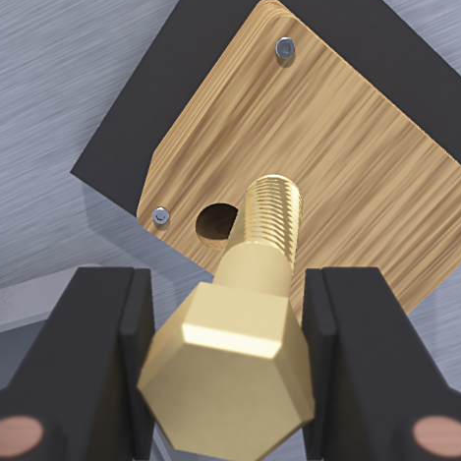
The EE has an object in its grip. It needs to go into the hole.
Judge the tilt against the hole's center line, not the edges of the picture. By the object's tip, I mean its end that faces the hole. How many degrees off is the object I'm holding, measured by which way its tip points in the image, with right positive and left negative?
10°
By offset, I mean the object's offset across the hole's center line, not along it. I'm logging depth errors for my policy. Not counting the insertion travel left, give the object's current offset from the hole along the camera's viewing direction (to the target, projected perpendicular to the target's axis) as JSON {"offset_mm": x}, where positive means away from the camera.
{"offset_mm": -15.7}
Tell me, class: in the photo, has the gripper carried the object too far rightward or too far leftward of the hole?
It has carried it too far rightward.
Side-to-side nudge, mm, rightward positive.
-12.1 mm
